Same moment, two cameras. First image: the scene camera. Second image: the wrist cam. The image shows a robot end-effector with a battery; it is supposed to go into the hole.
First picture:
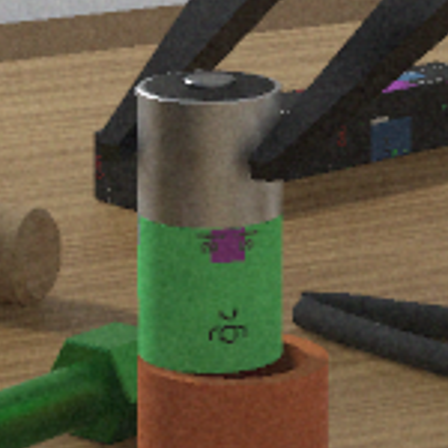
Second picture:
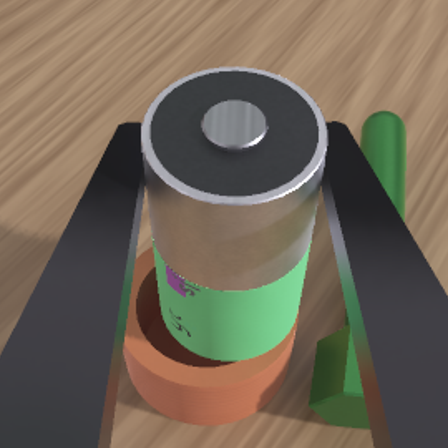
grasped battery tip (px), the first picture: (210, 353)
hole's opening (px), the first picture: (233, 356)
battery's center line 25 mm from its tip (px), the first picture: (209, 220)
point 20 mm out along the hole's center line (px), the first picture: (232, 250)
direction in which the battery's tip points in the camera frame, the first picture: [0.02, 0.97, 0.26]
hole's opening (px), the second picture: (206, 304)
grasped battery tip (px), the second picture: (229, 301)
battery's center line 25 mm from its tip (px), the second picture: (231, 229)
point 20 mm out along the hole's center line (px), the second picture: (205, 249)
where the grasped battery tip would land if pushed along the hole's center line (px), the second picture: (229, 301)
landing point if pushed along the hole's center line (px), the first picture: (210, 354)
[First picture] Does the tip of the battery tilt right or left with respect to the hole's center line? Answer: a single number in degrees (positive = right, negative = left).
0
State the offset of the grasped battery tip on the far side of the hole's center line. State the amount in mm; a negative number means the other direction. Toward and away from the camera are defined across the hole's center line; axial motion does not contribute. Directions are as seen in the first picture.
+1.4
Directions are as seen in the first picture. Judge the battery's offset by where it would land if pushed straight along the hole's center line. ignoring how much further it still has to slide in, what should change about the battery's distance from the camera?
make it closer
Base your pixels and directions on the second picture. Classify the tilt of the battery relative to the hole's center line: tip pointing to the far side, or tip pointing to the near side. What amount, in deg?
0°
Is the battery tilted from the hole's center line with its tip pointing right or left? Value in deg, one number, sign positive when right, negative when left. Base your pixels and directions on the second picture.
0
